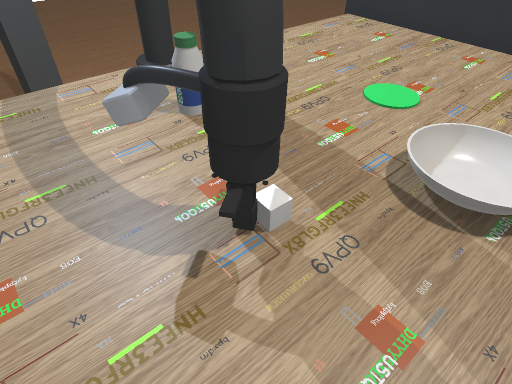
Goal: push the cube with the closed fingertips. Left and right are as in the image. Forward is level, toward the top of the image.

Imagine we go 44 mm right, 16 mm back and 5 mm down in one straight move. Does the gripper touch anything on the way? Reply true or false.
true
